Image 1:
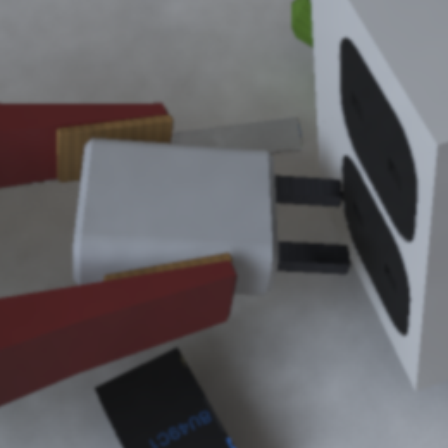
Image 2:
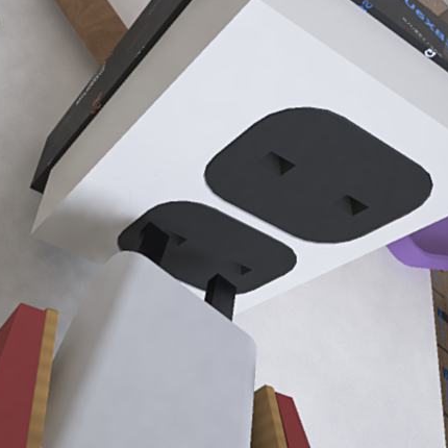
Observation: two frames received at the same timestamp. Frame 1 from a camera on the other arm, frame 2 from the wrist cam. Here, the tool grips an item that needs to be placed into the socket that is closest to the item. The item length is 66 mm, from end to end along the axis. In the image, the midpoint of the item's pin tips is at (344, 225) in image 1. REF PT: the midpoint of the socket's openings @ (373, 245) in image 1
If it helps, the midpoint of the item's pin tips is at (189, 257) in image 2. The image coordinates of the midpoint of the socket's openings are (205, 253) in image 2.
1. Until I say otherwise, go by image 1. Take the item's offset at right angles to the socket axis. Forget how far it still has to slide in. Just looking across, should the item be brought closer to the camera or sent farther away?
closer
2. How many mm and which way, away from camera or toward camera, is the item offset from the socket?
1.8 mm away from the camera.
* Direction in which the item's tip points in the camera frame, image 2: [0.26, -0.46, 0.85]
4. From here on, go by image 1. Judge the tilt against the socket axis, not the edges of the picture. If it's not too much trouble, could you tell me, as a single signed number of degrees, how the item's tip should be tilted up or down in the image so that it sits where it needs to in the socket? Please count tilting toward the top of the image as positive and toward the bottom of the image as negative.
+20.3°
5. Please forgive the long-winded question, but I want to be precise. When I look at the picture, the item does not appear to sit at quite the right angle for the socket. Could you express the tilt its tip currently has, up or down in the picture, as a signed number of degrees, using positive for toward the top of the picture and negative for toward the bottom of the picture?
-20.3°
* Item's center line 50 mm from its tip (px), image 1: (145, 214)
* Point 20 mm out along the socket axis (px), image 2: (201, 324)
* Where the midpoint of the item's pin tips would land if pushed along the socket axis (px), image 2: (190, 240)
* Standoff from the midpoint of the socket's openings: 5.2 mm
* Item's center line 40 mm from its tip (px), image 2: (153, 392)
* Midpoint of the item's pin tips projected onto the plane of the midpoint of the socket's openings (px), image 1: (363, 219)
